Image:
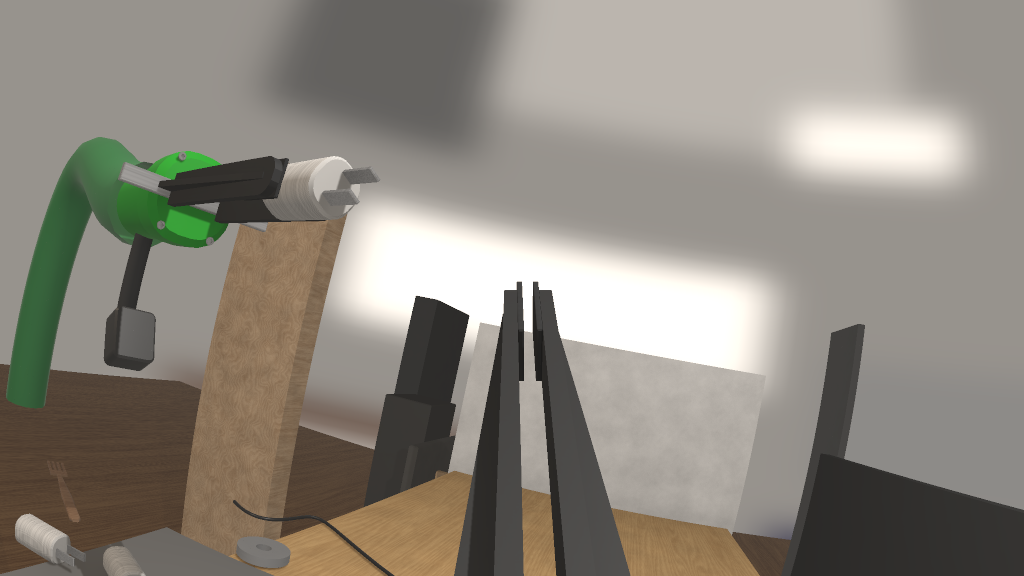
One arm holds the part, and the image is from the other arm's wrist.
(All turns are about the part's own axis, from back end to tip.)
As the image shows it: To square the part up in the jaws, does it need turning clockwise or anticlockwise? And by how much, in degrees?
Anticlockwise, 30°
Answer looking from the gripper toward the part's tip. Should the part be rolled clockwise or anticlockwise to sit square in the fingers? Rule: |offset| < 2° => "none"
Clockwise
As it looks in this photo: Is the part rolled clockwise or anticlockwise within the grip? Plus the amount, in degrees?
Clockwise, 30°
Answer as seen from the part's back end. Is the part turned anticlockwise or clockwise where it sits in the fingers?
Anticlockwise
